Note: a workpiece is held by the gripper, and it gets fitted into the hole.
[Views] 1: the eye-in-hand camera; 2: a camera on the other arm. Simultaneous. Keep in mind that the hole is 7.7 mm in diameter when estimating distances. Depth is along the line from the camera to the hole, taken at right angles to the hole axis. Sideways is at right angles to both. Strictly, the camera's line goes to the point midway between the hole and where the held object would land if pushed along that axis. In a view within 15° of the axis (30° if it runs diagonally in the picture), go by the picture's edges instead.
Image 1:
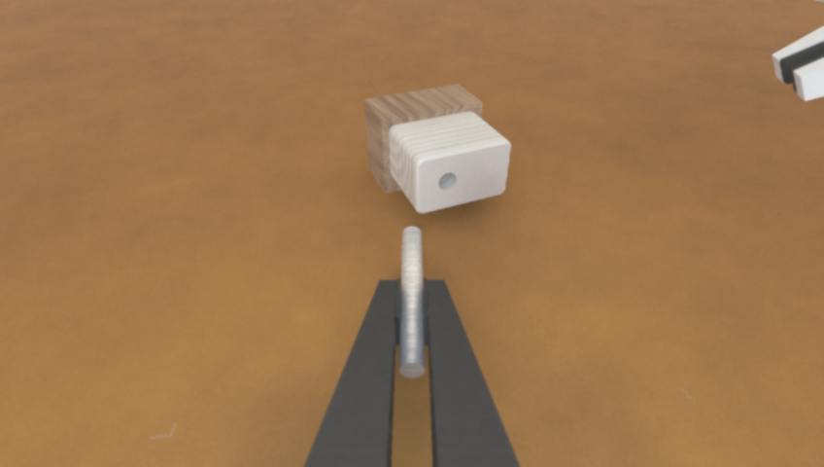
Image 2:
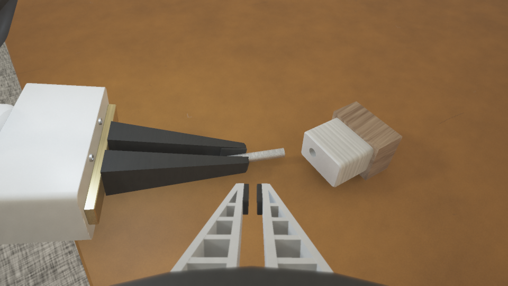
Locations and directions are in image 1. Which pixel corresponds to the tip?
(412, 233)

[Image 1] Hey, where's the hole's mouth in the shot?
(447, 181)

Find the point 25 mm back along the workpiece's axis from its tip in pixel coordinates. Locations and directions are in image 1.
(412, 281)

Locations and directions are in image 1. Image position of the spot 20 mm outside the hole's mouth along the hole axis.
(471, 208)

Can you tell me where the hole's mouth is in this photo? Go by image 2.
(312, 152)

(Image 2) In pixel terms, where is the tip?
(283, 152)

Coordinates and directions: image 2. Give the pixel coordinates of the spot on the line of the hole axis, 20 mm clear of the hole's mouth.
(290, 163)

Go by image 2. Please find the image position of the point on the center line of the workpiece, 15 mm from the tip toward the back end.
(265, 155)

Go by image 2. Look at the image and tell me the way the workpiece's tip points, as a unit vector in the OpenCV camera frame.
[0.99, -0.14, 0.09]

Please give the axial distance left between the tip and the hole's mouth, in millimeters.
11.2

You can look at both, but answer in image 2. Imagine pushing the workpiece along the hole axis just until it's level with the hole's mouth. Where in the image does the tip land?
(295, 147)

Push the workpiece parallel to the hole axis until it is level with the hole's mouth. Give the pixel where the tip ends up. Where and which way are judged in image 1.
(401, 217)

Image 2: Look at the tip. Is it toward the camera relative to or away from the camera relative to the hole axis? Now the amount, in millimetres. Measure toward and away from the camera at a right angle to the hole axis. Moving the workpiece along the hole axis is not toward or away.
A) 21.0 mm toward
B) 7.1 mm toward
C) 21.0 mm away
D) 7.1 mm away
C

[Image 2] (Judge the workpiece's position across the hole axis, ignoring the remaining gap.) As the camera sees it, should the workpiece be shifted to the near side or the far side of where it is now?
the near side

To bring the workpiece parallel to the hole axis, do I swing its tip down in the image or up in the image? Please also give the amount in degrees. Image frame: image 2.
17 degrees up

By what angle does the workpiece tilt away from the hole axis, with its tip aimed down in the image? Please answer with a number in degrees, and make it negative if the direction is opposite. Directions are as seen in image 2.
17

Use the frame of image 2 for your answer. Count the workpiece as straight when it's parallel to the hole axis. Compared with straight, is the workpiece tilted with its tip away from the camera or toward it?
It's tilted with its tip toward the camera.

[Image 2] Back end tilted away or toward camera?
away

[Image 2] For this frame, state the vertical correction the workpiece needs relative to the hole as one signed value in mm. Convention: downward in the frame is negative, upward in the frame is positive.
-9.6 mm

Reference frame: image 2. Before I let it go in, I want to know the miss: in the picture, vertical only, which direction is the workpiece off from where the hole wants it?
Up

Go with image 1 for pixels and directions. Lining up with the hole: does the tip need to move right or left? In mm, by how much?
23.1 mm right

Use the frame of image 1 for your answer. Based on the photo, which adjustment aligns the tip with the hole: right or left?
right
